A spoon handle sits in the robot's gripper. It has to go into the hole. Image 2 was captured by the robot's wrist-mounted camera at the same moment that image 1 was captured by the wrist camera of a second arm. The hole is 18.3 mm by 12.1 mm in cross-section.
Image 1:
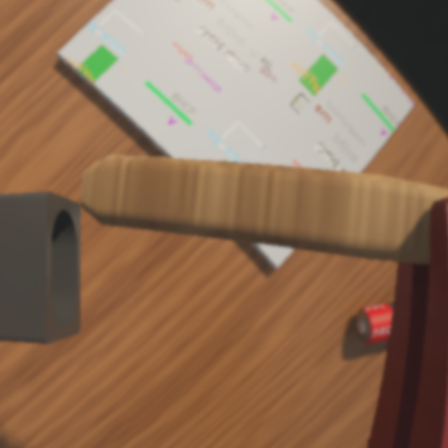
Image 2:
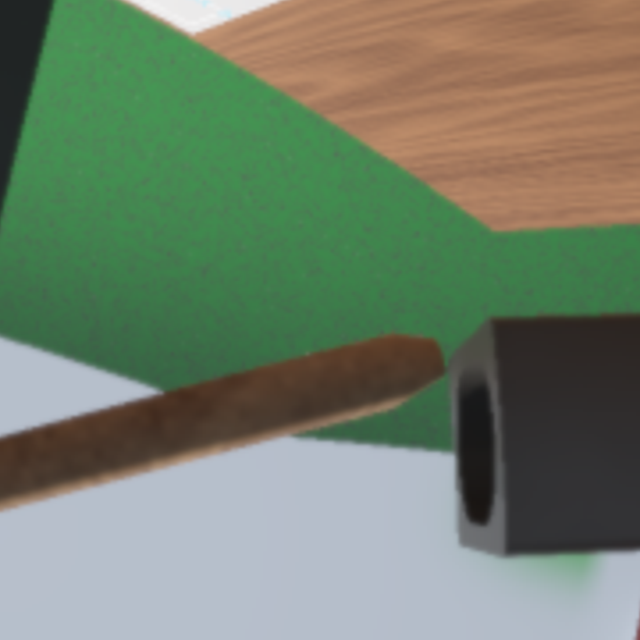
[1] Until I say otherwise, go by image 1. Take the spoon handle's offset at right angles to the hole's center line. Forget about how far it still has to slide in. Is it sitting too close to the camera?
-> No
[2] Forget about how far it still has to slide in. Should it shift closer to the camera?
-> Yes
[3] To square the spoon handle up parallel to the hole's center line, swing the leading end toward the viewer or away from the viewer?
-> toward
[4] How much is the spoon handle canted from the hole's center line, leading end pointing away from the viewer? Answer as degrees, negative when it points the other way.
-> 13
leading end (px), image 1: x=86, y=188
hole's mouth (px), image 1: x=65, y=268
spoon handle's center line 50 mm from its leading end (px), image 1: x=392, y=219
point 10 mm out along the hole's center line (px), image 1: x=127, y=268
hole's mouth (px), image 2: x=474, y=444
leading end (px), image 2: x=432, y=361
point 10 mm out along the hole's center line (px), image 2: x=345, y=450
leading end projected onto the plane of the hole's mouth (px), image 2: x=443, y=361
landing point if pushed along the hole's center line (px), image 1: x=81, y=189
